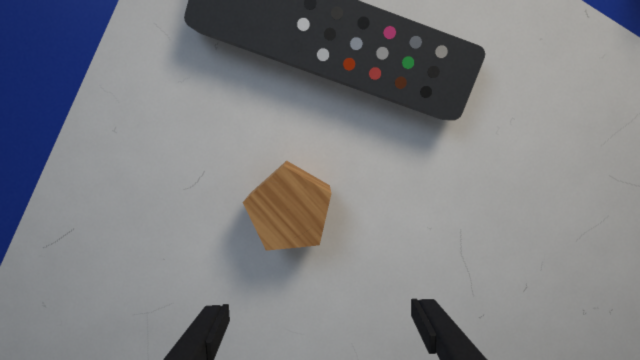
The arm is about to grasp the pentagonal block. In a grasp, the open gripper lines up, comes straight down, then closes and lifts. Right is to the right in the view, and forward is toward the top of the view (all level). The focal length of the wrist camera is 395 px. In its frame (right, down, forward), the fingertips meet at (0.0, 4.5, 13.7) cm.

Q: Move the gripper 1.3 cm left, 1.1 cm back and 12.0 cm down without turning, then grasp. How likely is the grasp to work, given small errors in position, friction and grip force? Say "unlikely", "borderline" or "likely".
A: likely
